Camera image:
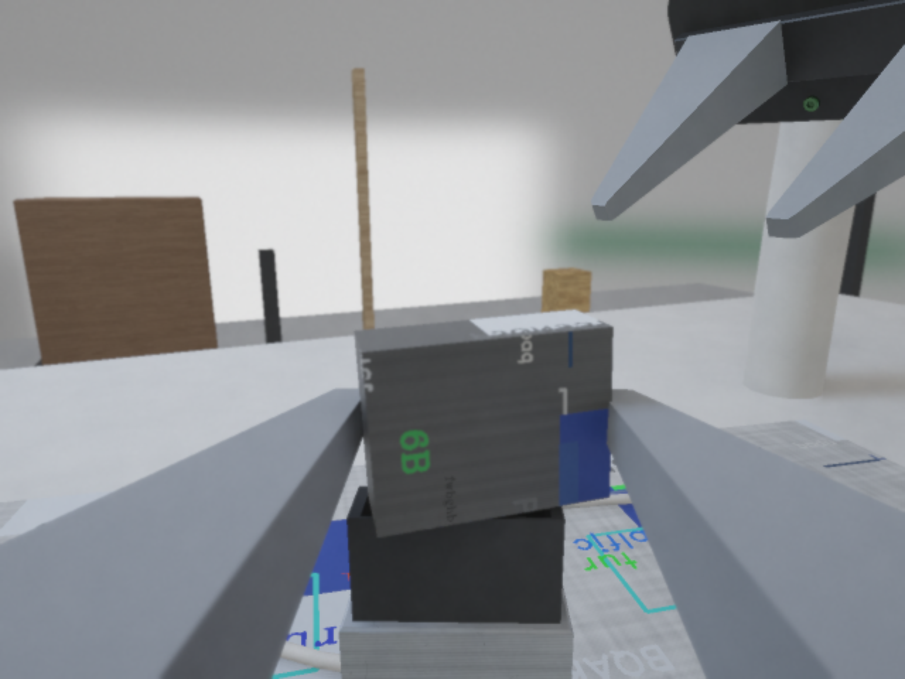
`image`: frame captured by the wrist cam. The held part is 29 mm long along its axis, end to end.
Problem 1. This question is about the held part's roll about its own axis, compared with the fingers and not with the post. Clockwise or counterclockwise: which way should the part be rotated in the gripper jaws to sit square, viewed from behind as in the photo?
Clockwise
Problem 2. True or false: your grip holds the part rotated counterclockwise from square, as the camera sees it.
True
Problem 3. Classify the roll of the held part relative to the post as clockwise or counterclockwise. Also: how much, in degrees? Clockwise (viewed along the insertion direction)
15 deg counterclockwise
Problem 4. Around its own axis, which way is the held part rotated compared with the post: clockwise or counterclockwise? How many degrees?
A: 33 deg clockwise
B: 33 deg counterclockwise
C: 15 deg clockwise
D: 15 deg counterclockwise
D
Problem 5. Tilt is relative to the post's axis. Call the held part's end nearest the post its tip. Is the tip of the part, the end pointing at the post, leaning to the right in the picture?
Yes
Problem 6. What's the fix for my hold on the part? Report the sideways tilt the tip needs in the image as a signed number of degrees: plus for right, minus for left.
-2°
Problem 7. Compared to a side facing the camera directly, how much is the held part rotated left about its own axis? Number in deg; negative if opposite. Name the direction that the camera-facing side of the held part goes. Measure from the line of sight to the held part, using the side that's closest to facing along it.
-15
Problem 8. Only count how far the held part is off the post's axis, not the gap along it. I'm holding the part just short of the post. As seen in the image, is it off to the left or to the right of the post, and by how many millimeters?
To the right, 5 mm
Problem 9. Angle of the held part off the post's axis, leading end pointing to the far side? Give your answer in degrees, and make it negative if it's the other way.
0
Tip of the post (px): [456, 501]
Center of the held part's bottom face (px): [486, 497]
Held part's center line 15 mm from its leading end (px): [483, 413]
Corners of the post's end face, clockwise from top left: [359, 485], [556, 487], [565, 519], [346, 517]
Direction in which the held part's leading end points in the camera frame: [0.04, 0.97, 0.25]
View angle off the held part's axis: 61 deg
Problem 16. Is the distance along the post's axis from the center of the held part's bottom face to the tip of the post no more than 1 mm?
Yes
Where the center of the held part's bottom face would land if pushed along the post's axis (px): [486, 502]
